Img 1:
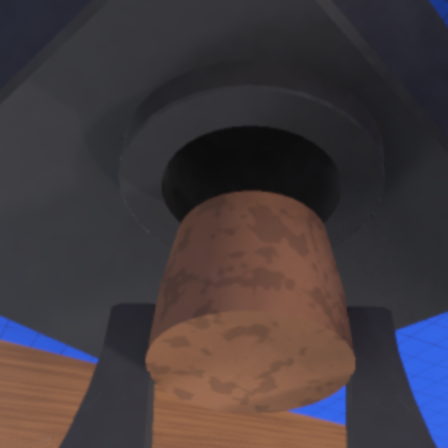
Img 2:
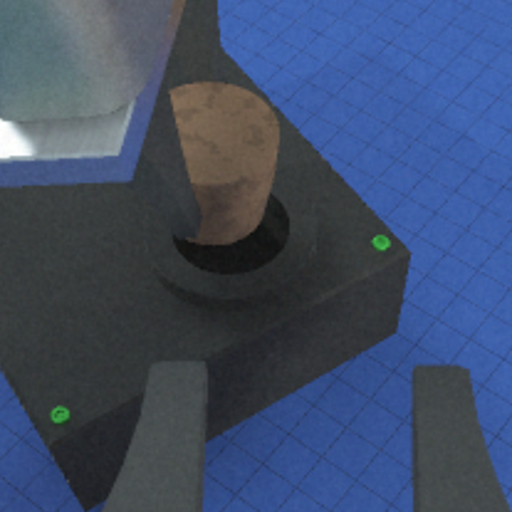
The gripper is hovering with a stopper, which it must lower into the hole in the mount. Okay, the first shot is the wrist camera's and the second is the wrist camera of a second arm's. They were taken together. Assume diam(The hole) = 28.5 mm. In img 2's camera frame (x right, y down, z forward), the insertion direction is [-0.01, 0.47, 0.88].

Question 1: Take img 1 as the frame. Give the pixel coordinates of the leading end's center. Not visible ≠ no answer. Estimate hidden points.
(252, 244)
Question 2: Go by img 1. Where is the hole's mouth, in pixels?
(251, 193)
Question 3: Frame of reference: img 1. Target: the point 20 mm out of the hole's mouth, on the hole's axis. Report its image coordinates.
(249, 300)
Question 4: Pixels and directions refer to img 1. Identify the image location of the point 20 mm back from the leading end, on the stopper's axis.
(250, 353)
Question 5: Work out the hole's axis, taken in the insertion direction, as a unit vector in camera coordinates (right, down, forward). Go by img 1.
[0.02, -0.88, 0.47]
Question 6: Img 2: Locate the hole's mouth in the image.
(230, 226)
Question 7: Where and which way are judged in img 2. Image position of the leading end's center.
(213, 205)
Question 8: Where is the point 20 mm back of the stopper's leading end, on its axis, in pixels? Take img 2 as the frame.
(210, 140)
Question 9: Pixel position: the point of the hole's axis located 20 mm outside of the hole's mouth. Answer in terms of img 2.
(224, 165)
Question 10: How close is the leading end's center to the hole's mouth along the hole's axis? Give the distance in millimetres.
7.3 mm
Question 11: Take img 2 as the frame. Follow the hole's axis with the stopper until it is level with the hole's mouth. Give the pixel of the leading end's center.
(215, 226)
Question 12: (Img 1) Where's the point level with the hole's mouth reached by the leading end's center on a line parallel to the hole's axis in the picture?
(252, 207)
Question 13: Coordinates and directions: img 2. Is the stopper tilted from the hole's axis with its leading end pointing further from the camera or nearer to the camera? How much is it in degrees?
Further, 0.8°
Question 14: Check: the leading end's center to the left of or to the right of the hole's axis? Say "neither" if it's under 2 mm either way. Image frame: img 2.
Left
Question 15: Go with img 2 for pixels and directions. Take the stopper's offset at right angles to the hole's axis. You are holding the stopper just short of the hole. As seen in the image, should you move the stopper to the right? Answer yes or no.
Yes
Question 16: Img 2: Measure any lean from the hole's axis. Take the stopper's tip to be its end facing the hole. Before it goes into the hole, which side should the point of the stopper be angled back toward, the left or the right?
It should be angled back toward the right.
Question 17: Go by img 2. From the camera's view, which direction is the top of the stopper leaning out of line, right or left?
Right
